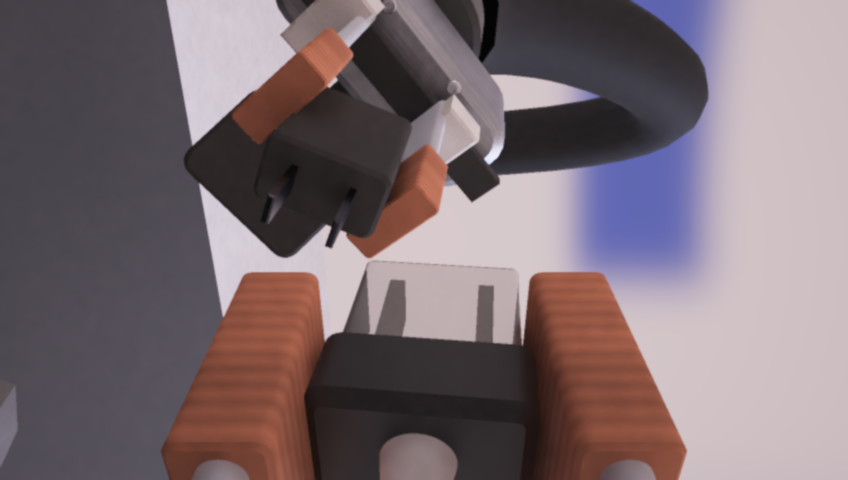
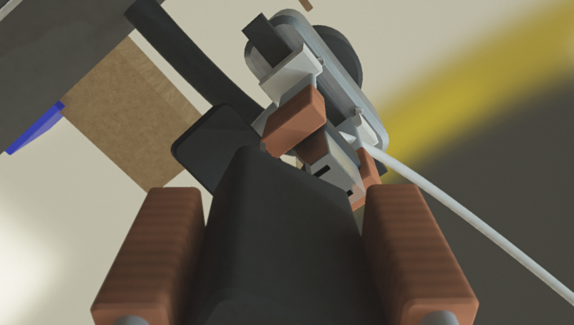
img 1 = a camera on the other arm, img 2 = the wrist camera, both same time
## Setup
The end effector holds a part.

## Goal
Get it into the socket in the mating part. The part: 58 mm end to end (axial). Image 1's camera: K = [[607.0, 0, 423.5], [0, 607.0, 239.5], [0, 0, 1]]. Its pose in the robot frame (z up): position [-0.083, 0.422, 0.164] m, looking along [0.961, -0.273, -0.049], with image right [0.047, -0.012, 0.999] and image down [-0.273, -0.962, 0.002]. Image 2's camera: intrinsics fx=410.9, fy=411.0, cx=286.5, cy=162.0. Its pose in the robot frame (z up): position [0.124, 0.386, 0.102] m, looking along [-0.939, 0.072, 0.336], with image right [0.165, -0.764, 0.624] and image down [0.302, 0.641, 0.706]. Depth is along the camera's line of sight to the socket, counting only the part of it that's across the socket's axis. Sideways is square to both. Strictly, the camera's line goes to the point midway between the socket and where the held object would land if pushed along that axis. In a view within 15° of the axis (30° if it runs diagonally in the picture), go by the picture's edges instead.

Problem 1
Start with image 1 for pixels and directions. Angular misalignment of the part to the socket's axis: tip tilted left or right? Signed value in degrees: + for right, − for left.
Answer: 0
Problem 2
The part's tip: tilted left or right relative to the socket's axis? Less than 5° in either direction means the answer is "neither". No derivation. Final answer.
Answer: neither
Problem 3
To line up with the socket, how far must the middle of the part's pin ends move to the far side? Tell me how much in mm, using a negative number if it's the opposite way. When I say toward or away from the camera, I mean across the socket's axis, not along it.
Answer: -10.6
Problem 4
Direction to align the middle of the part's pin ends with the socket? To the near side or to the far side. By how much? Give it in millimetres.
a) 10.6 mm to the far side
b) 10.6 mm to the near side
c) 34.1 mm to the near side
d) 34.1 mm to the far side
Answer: b
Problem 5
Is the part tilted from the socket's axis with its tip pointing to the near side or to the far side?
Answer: near side
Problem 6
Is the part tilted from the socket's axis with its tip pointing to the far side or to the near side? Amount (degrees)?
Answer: near side, 3°
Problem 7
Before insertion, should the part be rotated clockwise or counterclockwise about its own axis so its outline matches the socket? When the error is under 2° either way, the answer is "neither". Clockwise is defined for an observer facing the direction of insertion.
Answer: clockwise
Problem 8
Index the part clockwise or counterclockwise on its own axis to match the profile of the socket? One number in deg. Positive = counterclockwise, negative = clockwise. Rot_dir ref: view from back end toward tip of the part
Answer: -21
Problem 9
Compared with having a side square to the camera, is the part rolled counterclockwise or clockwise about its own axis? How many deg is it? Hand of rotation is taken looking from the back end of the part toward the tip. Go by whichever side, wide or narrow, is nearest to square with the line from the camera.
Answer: clockwise, 11°
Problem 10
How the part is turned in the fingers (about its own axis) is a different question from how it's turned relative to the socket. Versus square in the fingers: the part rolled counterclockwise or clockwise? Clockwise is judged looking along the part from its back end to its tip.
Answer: clockwise
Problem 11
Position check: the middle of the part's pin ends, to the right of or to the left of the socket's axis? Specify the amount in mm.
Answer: left, 26.1 mm
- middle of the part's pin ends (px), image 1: [300, 222]
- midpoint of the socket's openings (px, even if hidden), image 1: [441, 302]
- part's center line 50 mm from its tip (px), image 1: [352, 138]
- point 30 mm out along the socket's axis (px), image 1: [454, 209]
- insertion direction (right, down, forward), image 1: [-0.11, 0.50, -0.86]
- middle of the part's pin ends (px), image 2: [279, 162]
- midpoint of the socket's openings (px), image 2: [332, 185]
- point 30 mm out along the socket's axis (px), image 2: [344, 245]
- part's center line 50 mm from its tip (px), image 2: [286, 316]
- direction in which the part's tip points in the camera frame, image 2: [-0.04, -0.45, 0.89]
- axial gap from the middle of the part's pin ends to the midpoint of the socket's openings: 23.4 mm
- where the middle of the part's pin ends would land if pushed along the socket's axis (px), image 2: [279, 124]
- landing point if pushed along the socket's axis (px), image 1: [256, 295]
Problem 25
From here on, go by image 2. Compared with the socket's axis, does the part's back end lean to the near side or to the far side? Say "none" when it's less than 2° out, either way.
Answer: near side
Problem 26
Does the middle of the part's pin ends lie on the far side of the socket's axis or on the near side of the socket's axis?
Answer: near side
